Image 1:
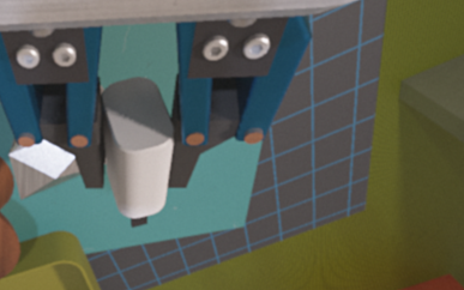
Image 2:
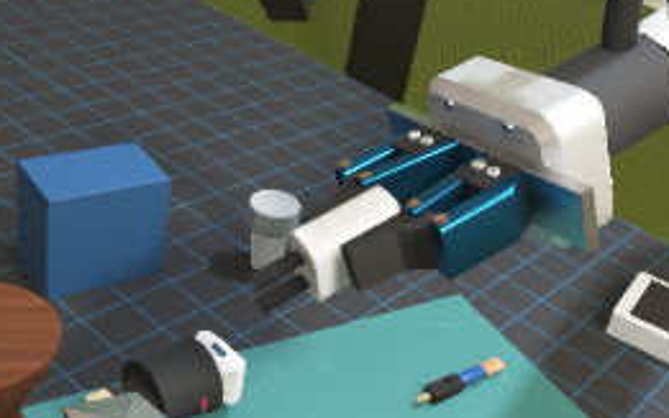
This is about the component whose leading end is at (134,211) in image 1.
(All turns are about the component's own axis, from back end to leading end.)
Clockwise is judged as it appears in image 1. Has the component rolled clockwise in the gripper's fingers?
No

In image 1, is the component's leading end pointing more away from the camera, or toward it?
Away

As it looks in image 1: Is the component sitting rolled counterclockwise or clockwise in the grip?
Counterclockwise

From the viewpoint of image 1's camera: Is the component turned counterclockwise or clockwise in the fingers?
Counterclockwise

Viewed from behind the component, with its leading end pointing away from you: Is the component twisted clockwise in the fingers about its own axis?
No
